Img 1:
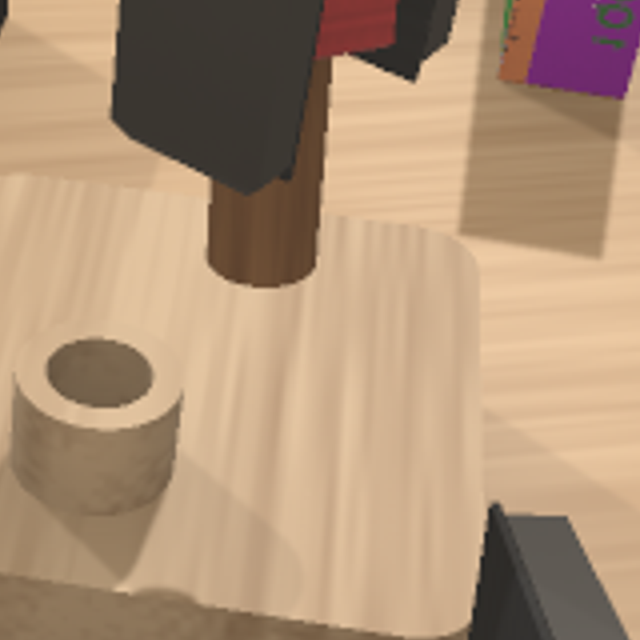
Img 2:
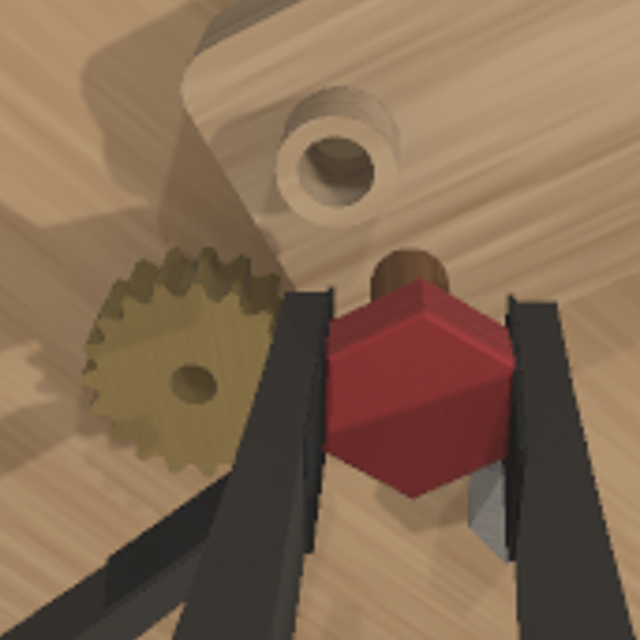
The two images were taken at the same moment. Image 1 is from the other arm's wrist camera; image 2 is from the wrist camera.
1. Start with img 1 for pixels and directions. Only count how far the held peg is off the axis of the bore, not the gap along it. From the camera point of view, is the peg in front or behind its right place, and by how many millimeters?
Behind, 4 mm

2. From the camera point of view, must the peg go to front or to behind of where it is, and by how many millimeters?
To front, 4 mm

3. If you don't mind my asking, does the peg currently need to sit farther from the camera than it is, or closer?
closer

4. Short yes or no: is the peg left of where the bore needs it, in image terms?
No

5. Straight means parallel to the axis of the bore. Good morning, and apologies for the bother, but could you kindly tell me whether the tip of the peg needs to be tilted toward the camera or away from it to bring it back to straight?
Away
